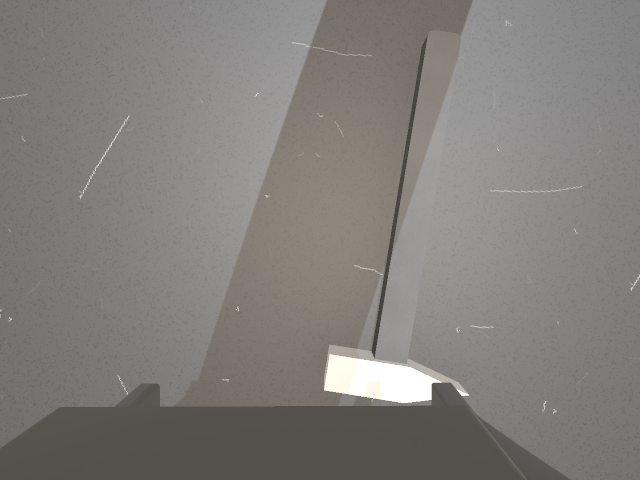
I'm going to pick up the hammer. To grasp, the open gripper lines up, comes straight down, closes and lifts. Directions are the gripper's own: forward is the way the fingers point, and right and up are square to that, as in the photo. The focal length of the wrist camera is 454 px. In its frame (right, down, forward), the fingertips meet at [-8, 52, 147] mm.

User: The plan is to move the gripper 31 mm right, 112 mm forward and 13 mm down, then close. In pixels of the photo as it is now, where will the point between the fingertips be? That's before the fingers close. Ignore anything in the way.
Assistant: [362, 346]

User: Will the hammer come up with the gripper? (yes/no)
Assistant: yes

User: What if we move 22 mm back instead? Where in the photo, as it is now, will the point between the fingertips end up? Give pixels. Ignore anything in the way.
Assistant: [290, 430]

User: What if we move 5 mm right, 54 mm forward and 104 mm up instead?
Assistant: [312, 117]
